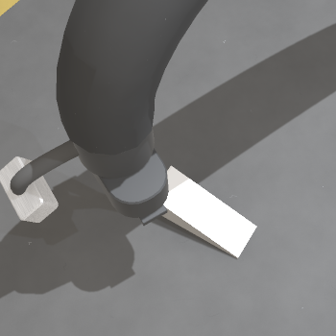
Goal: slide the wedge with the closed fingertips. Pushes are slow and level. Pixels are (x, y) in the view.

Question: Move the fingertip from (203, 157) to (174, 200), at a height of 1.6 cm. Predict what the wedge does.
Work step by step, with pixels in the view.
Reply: In the view, it goes mostly down.
The center of mass is at (192, 207).
The push's line passes left of the center of mass.
Pushing down, left of the center of mass, turns it counterclockwise.
Answer: It slides, and turns counterclockwise by about 25° (seen from above).
